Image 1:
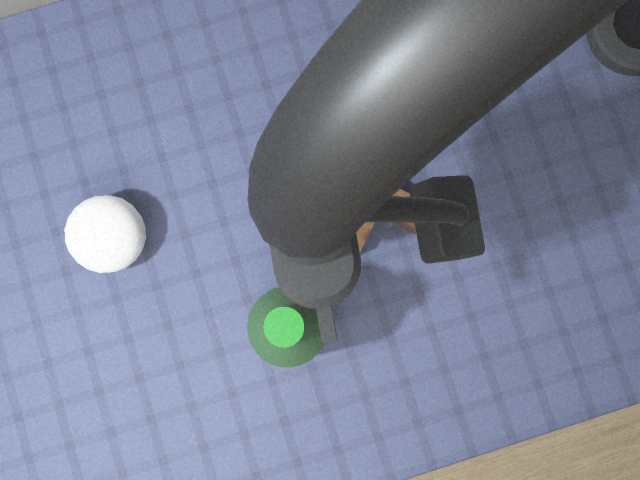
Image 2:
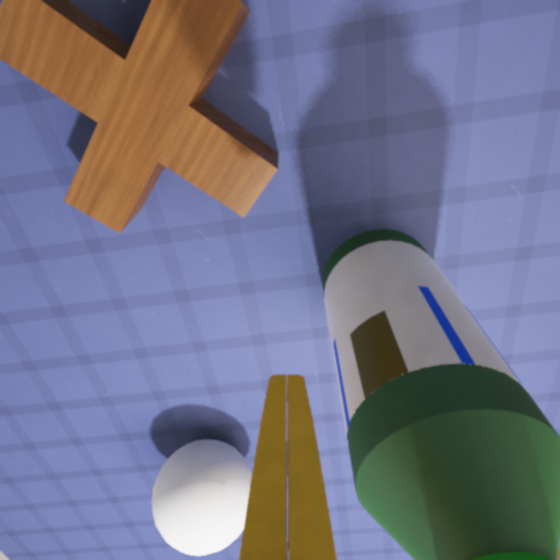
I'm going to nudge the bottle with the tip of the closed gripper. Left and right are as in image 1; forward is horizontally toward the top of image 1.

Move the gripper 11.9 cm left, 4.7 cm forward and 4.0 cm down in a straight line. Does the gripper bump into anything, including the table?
No.
